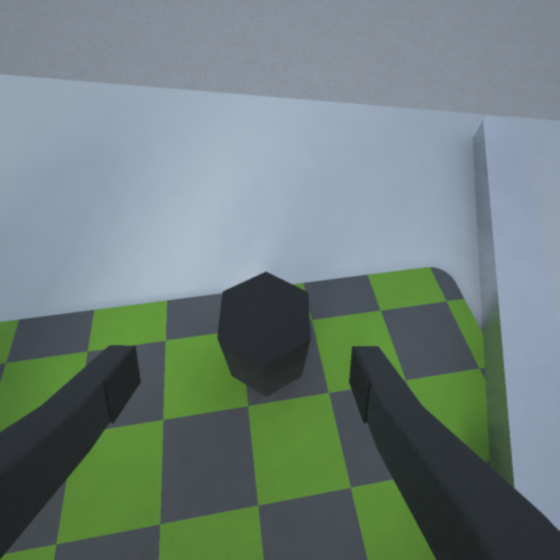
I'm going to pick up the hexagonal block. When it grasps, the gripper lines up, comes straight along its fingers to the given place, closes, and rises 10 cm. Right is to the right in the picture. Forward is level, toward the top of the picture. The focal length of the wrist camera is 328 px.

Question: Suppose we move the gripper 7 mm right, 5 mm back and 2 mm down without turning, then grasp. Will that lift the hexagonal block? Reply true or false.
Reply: false

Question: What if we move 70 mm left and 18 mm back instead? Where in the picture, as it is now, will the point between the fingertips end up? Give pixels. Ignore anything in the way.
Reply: [2, 423]

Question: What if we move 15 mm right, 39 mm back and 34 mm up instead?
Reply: [302, 517]

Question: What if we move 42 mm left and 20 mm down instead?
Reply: [137, 380]

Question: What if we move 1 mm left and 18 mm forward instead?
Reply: [245, 313]
